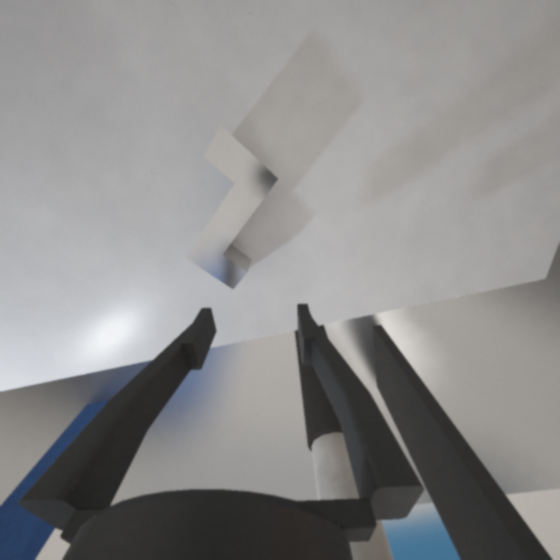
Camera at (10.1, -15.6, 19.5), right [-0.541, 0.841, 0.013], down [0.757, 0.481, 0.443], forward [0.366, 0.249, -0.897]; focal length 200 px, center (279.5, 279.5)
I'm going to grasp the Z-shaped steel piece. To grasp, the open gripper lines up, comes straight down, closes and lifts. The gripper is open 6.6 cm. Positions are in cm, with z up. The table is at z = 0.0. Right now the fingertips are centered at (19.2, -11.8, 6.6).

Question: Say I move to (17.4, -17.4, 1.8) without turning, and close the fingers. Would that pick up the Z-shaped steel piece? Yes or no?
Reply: Yes

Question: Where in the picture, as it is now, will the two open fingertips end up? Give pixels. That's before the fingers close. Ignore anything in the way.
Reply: (180, 246) and (253, 242)

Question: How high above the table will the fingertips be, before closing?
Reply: 1.8 cm
